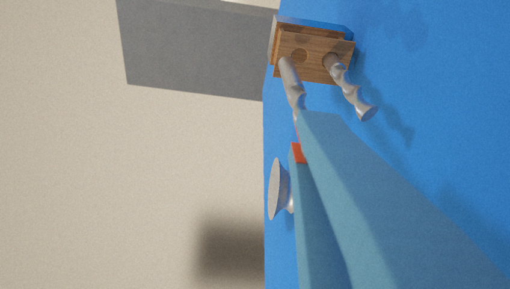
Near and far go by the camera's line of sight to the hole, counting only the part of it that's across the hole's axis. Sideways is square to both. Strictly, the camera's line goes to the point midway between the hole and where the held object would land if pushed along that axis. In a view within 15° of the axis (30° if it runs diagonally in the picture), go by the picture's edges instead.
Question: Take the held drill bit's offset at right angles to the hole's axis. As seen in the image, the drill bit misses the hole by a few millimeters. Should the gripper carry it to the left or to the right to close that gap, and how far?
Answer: To the right, 11.1 mm

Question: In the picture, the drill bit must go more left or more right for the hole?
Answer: More right
